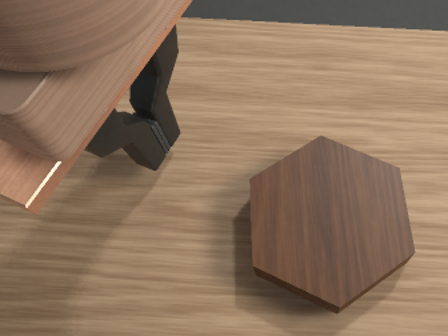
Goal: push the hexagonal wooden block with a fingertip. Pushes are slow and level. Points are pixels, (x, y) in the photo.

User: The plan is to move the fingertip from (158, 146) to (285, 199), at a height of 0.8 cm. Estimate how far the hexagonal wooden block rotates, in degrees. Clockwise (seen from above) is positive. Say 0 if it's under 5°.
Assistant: 0
